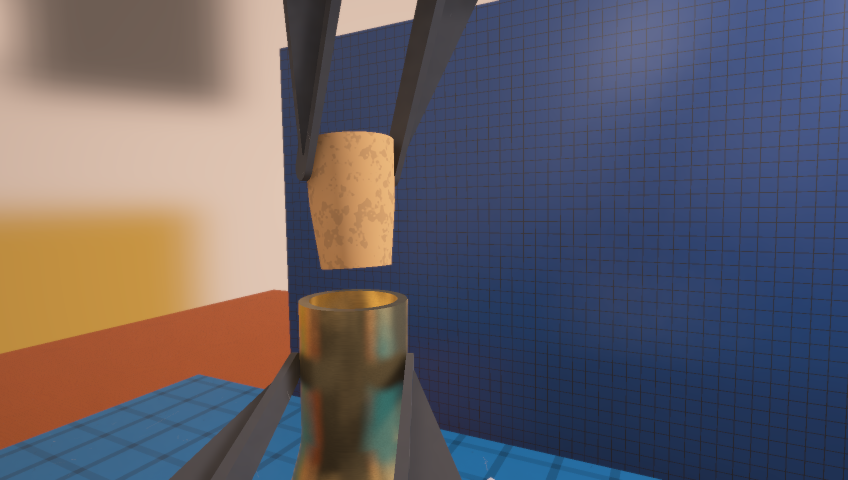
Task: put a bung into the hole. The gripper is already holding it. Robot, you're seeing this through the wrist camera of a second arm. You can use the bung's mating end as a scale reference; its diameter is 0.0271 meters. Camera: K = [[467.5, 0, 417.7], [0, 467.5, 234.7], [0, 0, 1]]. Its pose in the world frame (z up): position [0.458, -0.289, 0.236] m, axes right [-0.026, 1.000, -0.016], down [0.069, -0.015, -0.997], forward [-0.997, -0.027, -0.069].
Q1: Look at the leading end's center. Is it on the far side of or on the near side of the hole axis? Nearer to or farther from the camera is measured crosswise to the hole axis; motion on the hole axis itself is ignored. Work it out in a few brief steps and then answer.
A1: Leading end at (356, 266), hole at (353, 298)
Gap along the axis ≈ 10.0 mm
Pushed straight in, it lands at (356, 297)
Its miss has a component of 1.7 px to the far side
Scale that way ≈ 0.63 px/mm
Offset = 1.7 / 0.63 = 2.7 mm
=> far side

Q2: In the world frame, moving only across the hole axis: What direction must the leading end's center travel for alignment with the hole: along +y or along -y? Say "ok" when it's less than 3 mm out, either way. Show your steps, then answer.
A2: Move right ≈ -1.0 mm, along [-0.16, 0.99, -0.01]
Move to the far side ≈ -2.7 mm, along [-0.99, -0.16, 0.00]
y: -1.0 × 0.99 + -2.7 × -0.16 = -0.6 mm
=> ok

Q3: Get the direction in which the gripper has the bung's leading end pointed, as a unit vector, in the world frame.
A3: [0.09, 0.05, -1.00]

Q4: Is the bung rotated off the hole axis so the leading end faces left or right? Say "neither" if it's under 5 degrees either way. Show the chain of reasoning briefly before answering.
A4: Leading end at (356, 266)
30 mm back along its center line: (350, 173)
If it were straight, that would be at (355, 172)
The difference has a component of 4.4 px left
At about 3.16 px/mm, that's 4.4 / 3.16 = 1.4 mm
Its tail end leans asin(1.4 / 30) = 3° that way, so its leading end points right
=> neither

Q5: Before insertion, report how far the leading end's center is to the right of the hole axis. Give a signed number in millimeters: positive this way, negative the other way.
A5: 1.0

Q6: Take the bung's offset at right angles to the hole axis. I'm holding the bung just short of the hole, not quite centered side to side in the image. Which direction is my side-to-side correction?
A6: Leftward.

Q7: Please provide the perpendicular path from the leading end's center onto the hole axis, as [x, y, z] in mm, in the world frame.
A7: [2.8, -0.6, 0.0]

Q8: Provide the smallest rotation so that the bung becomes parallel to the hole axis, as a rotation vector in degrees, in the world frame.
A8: [-4, 5, 0]

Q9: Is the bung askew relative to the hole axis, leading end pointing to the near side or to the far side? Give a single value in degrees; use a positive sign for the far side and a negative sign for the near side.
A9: -5

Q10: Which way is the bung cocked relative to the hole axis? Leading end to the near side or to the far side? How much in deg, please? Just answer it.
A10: 5 degrees to the near side
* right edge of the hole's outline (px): (397, 297)
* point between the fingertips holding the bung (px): (347, 182)
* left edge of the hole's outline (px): (309, 300)
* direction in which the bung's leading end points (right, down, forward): [0.06, 1.00, -0.02]
